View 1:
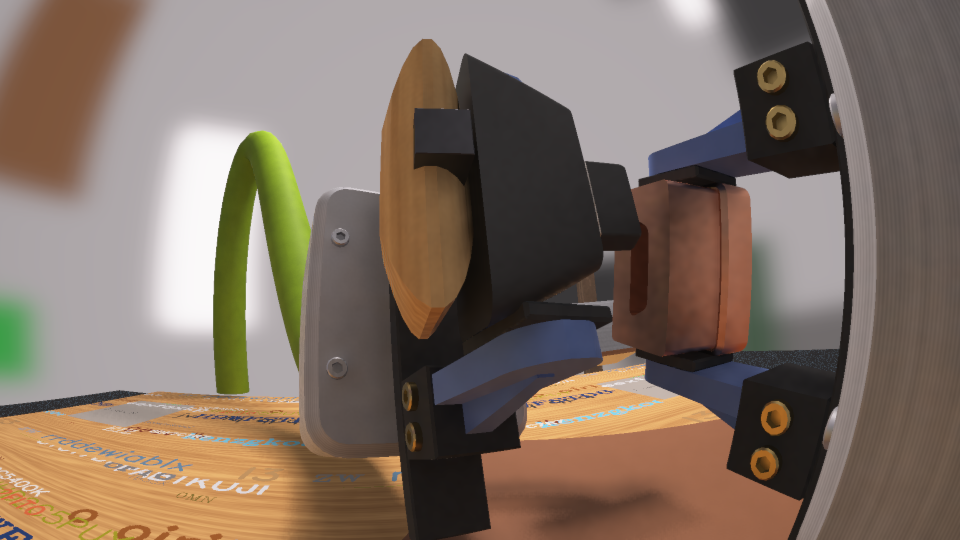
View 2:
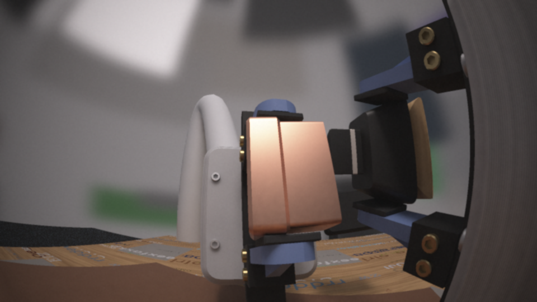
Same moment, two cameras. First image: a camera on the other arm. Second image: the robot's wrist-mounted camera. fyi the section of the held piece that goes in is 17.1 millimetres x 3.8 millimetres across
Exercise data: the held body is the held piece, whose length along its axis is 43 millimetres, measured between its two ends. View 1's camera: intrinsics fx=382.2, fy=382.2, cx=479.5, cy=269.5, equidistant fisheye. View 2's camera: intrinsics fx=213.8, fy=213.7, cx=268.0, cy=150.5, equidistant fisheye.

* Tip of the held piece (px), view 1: [628, 202]
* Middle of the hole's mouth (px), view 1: [639, 267]
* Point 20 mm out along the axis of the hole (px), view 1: [546, 266]
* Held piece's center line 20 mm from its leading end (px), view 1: [525, 198]
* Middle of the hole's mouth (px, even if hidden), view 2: [323, 177]
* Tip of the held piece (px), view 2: [329, 151]
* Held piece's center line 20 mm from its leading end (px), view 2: [375, 152]
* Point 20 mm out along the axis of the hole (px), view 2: [375, 174]
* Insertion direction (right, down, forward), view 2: [-1.00, 0.03, -0.08]
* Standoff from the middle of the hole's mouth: 5.8 mm
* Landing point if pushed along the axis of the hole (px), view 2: [314, 152]
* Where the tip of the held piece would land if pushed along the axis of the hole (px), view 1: [652, 205]
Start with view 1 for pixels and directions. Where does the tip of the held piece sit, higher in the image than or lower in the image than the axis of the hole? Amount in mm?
12.0 mm higher
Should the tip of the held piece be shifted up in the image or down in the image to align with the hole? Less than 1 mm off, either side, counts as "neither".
Down
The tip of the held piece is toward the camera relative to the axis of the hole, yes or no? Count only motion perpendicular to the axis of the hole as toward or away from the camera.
Yes
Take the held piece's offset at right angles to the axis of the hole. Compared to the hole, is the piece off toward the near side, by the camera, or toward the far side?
Toward the near side, 3.5 mm.
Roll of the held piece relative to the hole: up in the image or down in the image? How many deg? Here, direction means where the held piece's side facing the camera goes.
17° up
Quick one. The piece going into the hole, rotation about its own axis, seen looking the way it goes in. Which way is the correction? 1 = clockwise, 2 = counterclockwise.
1
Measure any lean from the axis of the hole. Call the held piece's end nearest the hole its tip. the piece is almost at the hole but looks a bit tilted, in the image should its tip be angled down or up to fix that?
its tip should be angled down.
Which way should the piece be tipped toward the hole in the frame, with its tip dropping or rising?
dropping
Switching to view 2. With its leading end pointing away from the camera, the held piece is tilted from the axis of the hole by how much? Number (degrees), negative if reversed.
+1
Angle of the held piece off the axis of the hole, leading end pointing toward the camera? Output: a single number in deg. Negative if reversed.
-1
